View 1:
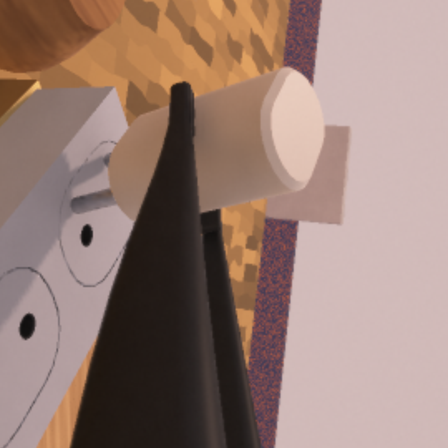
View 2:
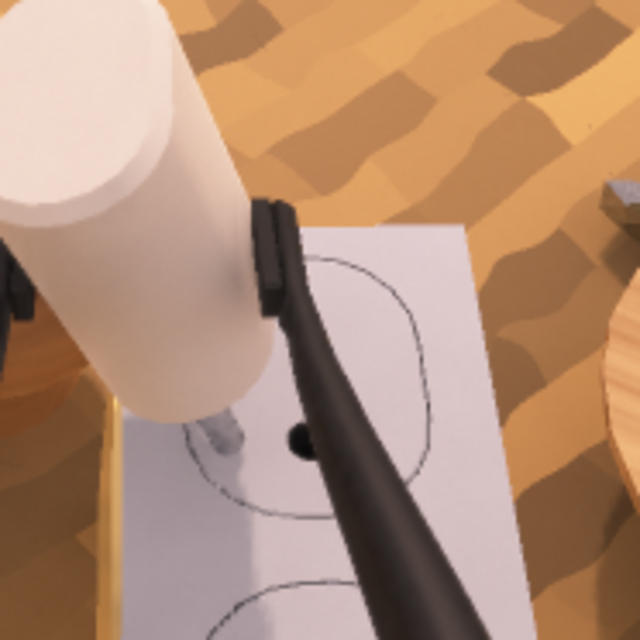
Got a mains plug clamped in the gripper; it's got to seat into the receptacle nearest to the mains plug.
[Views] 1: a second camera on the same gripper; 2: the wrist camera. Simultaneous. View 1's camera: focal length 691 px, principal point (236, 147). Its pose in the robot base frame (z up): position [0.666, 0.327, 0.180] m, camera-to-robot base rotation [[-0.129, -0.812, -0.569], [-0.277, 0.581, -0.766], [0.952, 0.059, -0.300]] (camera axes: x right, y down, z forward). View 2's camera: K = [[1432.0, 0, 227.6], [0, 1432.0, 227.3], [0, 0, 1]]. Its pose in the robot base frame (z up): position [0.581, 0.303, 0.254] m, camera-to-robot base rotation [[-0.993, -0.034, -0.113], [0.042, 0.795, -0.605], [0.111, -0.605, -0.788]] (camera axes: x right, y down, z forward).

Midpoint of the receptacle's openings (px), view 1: (102, 212)
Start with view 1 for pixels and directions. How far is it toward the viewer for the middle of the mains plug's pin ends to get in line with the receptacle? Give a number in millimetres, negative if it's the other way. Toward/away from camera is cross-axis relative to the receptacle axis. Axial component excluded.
-7.2
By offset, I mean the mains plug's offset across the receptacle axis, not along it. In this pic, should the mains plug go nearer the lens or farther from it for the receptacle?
Farther
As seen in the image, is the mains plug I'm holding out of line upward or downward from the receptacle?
upward
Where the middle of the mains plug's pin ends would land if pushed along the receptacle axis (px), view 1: (89, 182)
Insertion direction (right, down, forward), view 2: [-0.04, 0.61, 0.79]
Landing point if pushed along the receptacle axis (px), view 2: (226, 382)
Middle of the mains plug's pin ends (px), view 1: (92, 183)
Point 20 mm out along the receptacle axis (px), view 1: (167, 214)
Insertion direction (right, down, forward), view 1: [-0.94, 0.00, 0.34]
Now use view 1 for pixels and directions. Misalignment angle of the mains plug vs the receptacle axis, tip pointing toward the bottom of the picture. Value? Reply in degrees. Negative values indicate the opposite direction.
12
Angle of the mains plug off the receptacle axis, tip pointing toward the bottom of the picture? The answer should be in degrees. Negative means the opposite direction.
12
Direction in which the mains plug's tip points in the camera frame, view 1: [-0.83, 0.23, 0.51]
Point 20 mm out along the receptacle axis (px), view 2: (317, 295)
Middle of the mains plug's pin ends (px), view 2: (226, 379)
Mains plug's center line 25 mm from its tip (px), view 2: (172, 282)
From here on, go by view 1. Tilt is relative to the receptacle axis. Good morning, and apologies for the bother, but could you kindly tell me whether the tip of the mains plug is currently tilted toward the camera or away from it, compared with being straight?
Away
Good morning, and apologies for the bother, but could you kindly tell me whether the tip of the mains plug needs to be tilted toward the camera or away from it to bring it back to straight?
Toward
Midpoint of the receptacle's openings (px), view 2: (304, 378)
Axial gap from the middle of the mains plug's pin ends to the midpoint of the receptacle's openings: 0.9 mm
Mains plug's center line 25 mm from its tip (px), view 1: (165, 162)
